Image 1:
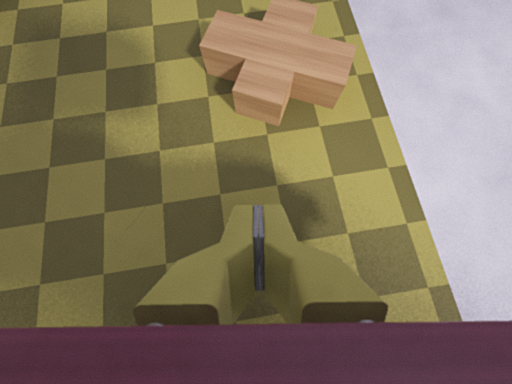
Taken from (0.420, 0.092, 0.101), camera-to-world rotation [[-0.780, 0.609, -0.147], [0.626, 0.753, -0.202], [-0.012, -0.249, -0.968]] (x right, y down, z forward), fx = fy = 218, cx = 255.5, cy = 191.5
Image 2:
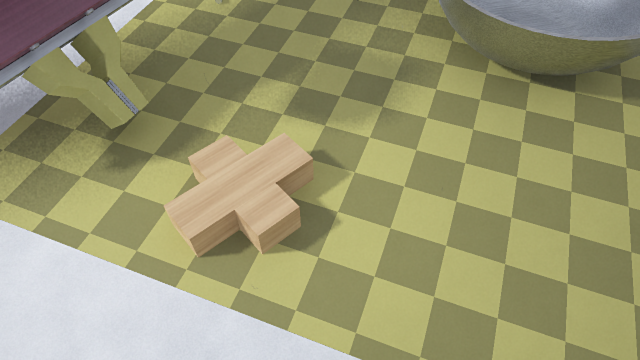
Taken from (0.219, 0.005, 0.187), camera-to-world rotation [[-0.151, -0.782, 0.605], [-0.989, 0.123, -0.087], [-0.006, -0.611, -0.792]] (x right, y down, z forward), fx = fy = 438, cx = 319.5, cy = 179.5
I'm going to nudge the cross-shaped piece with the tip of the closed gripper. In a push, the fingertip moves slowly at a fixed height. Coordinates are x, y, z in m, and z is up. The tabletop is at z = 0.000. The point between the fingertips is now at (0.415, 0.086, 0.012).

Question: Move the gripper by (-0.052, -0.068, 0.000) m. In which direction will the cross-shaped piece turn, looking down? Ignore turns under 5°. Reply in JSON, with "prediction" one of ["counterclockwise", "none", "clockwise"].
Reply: {"prediction": "clockwise"}

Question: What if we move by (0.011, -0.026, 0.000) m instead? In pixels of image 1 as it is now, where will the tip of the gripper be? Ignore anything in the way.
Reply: (199, 196)

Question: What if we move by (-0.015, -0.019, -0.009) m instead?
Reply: (257, 179)

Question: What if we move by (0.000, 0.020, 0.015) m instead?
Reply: (297, 274)

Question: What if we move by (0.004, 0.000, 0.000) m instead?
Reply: (250, 235)

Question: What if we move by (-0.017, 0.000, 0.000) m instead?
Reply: (289, 203)
